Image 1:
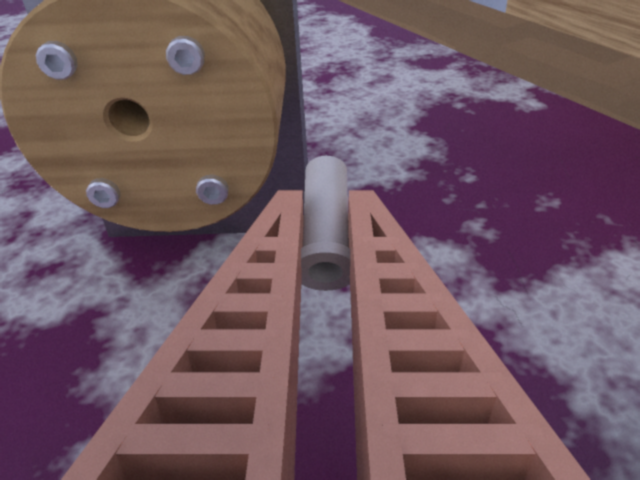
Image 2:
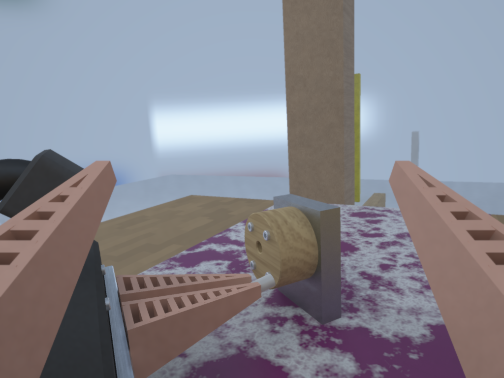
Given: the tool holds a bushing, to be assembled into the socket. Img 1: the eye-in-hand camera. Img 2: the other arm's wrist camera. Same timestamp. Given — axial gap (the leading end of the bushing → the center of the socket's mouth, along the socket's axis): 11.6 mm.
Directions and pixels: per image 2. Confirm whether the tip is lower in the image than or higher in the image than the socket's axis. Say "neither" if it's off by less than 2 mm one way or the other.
lower
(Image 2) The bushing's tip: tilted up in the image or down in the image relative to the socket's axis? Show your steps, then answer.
Tip at [271, 279]
10 mm back along its center line: [256, 287]
If it were straight, that would be at [255, 284]
The difference has a component of 3.1 px down in the image
At about 1.91 px/mm, that's 3.1 / 1.91 = 1.6 mm
Its tail end leans asin(1.6 / 10) = 9° that way, so its tip points up in the image
So: up
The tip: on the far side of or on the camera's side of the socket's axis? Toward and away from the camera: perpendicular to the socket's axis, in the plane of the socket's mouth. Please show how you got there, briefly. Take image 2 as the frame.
Image 2: tip at [271, 279], socket at [258, 247]
Image 1: tip at [326, 171], socket at [127, 120]
Let g be the gap along the axis, d the offset away from image 2's camera, and s the offset downward in image 2
s ≈ 20.6 mm
In image 2 it looks -2.9 mm out along the axis: 0.91 g + 0.42 d - 0.02 s = -2.9
In image 1 it looks -9.3 mm out along the axis: 0.55 g + 0.75 d + 0.37 s = -9.3
Solving: g = 11.6 mm, d = -31.1 mm
So: camera's side
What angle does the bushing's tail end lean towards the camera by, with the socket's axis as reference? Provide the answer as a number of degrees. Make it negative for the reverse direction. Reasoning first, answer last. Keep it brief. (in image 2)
Tip at [271, 279]
10 mm back along its center line: [256, 287]
If it were straight, that would be at [255, 284]
The difference has a component of 0.7 px away from the camera
At about 0.72 px/mm, that's 0.7 / 0.72 = 1.0 mm
Its tail end leans asin(1.0 / 10) = 6° that way, so its tip points towards the camera
So: -6
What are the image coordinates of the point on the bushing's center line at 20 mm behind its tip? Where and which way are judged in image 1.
[325, 262]
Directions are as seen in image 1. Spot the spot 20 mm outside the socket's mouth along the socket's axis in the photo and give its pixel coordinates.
[94, 180]
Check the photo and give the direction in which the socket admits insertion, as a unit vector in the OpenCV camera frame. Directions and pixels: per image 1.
[0.00, -0.64, 0.77]
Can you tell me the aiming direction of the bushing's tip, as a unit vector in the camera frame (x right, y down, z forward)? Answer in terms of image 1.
[0.01, -0.77, 0.63]
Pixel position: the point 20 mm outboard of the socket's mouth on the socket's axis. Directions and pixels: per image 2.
[231, 253]
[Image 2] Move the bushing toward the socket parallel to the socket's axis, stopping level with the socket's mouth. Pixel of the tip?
[289, 274]
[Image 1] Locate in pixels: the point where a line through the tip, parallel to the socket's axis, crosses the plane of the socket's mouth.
[326, 138]
